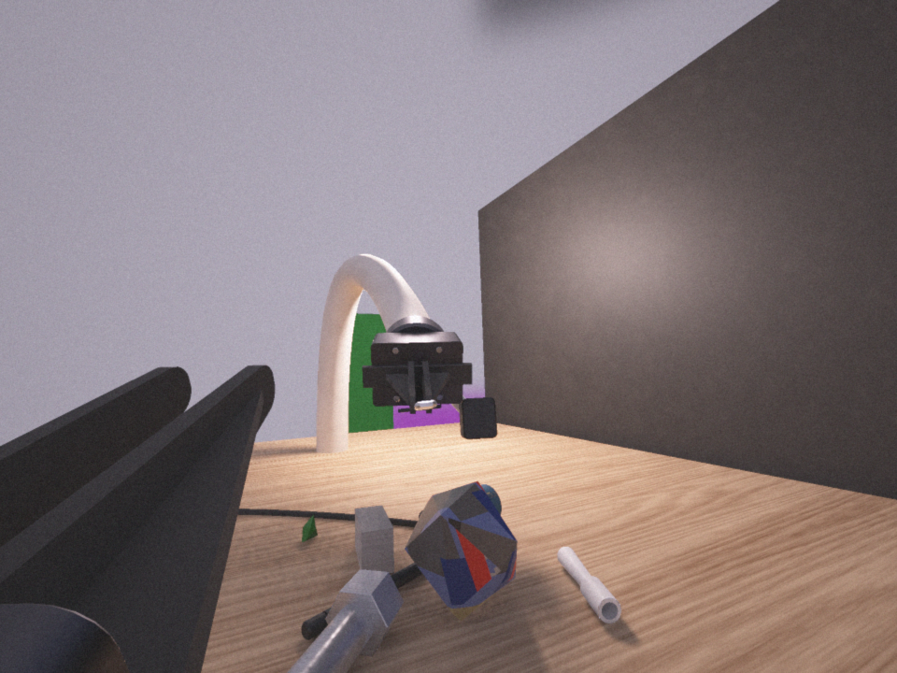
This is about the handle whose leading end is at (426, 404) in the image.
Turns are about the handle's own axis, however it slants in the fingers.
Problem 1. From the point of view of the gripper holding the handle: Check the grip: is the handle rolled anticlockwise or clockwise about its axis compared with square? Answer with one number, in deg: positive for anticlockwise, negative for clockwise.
-4.0

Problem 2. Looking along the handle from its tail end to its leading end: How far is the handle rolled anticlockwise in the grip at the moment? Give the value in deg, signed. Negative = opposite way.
-4.0
